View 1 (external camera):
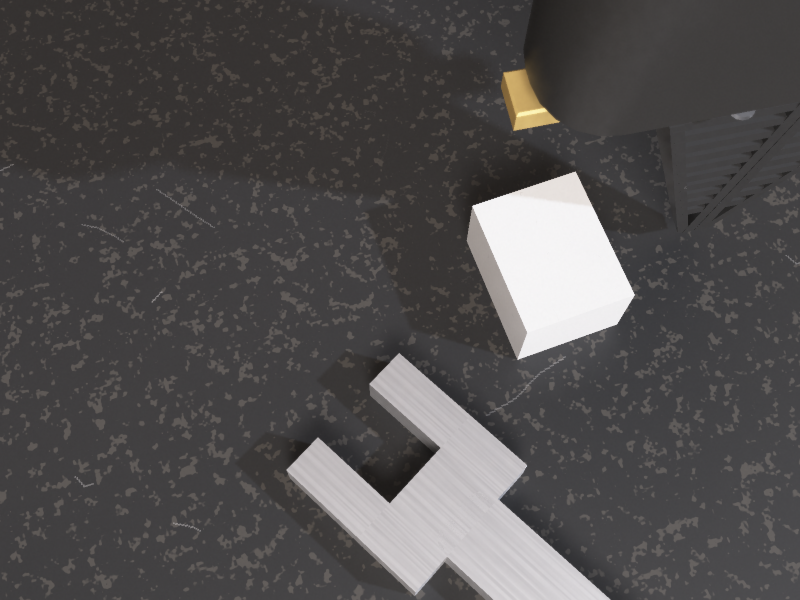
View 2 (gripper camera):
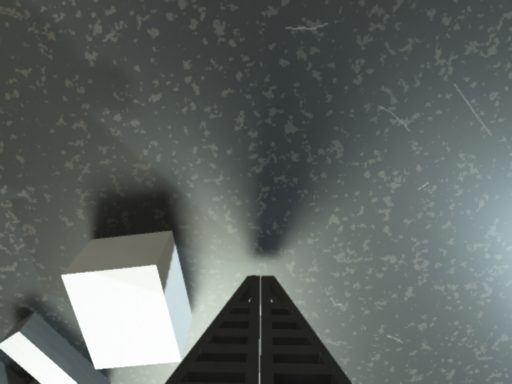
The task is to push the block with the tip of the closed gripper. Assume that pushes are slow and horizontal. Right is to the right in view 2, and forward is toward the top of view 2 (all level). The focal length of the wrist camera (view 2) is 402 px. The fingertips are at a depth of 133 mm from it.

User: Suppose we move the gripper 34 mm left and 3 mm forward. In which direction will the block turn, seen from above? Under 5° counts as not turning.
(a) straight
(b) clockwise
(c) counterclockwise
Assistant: c
